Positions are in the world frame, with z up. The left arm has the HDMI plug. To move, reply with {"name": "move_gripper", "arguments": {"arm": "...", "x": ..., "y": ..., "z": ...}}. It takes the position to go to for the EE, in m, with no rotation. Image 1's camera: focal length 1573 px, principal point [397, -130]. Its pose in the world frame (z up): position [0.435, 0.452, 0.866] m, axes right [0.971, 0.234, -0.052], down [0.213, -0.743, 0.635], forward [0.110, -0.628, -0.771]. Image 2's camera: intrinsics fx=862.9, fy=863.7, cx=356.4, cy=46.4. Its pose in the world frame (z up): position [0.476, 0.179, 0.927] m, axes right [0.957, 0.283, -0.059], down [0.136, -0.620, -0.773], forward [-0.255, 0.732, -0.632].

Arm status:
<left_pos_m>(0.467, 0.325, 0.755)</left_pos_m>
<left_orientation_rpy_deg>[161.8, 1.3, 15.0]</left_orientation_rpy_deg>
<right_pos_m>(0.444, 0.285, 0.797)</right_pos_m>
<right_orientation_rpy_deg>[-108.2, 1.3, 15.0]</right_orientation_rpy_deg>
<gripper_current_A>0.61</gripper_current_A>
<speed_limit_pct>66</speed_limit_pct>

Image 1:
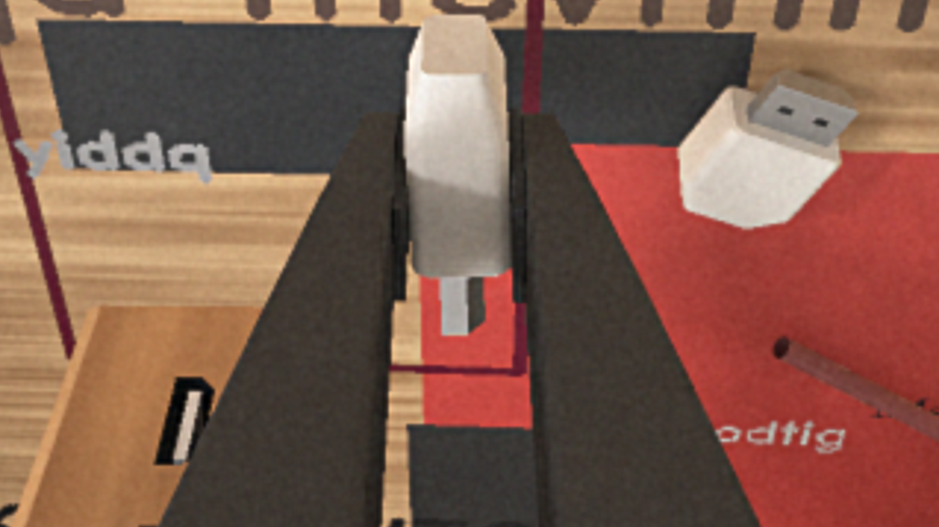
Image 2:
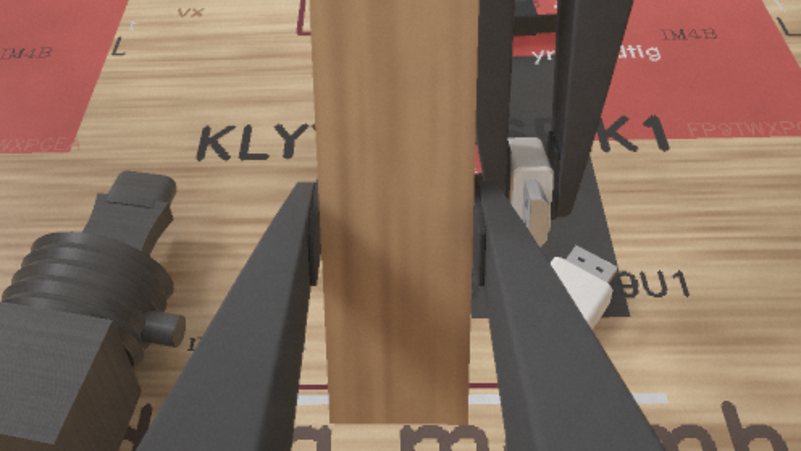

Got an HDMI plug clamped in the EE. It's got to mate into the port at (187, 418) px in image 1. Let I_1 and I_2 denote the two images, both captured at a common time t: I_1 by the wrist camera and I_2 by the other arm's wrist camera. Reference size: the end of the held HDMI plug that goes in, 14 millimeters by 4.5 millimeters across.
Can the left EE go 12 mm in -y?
{"name": "move_gripper", "arguments": {"arm": "left", "x": 0.467, "y": 0.313, "z": 0.755}}

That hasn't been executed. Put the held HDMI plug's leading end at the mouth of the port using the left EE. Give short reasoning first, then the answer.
Now at (0.467, 0.325, 0.755)
Move by (-0.026, -0.024, 0.006)
x: 0.467 - 0.026 = 0.441
y: 0.325 - 0.024 = 0.301
z: 0.755 + 0.006 = 0.761
Final answer: {"name": "move_gripper", "arguments": {"arm": "left", "x": 0.441, "y": 0.301, "z": 0.761}}
